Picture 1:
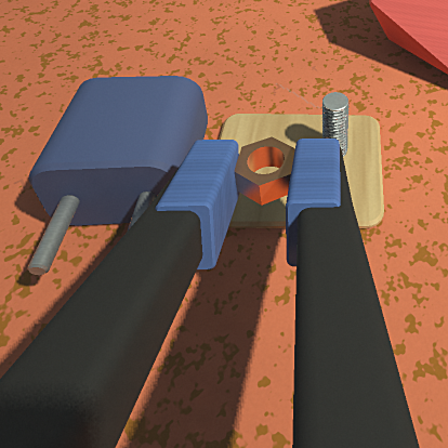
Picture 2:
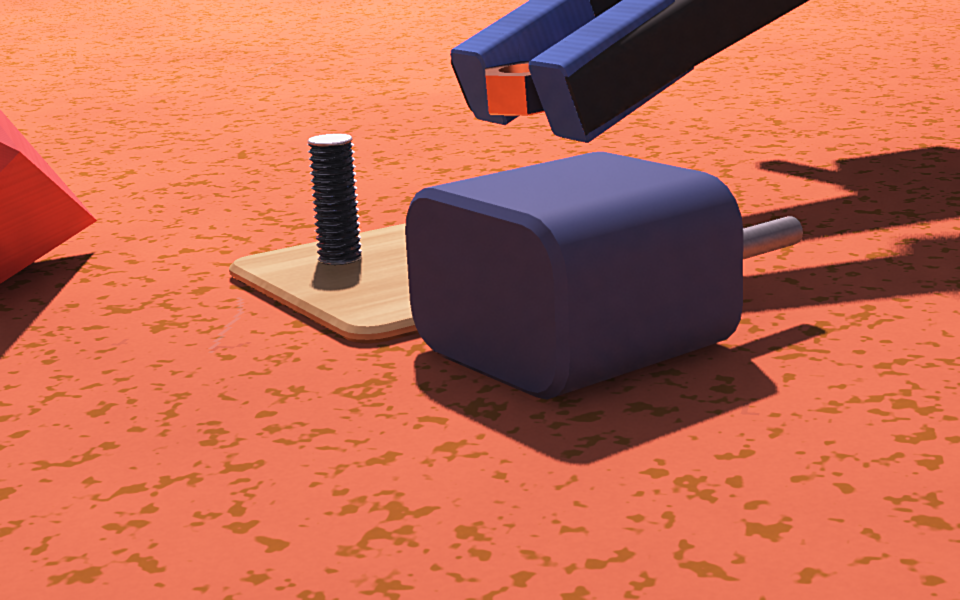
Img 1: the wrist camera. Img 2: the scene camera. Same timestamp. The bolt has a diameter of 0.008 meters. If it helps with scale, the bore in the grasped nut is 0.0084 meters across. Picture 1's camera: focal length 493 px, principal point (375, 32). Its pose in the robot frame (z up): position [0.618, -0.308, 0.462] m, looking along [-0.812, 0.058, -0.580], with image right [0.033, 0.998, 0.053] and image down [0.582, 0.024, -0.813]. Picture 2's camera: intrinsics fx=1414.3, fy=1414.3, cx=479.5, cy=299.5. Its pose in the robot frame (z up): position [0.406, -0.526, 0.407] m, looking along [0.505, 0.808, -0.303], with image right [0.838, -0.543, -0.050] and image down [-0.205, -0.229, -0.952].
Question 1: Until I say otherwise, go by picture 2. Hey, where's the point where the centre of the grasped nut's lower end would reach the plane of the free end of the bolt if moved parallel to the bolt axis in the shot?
(526, 124)
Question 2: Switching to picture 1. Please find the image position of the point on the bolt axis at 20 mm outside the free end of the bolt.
(336, 46)
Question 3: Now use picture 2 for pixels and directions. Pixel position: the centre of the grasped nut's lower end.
(525, 107)
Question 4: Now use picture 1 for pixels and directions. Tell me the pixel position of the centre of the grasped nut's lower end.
(268, 179)
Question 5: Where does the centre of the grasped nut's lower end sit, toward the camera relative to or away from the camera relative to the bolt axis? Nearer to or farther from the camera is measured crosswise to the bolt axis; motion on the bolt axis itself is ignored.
toward
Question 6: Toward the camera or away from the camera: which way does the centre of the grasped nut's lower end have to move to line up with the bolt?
away
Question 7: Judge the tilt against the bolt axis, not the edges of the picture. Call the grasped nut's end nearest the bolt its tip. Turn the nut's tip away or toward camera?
away
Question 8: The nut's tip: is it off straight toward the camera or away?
Toward, by 3°.
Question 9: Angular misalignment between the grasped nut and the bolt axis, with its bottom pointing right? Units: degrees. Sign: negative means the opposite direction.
0
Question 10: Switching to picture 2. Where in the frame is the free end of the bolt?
(330, 138)
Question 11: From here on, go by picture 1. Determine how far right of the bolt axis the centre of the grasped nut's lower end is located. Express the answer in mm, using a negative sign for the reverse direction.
-18.3
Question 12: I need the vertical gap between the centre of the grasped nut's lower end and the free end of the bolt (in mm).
2.9 mm
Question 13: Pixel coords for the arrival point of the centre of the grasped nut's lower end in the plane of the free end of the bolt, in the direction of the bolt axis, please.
(268, 187)
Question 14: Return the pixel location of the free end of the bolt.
(335, 100)
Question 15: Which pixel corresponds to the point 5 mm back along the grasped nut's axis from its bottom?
(266, 165)
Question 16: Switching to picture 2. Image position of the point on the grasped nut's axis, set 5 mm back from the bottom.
(523, 78)
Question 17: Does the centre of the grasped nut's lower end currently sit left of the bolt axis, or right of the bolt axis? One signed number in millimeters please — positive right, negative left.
33.9
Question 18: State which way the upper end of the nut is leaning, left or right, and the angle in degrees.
Left, 2 degrees
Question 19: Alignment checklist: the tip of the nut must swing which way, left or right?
left
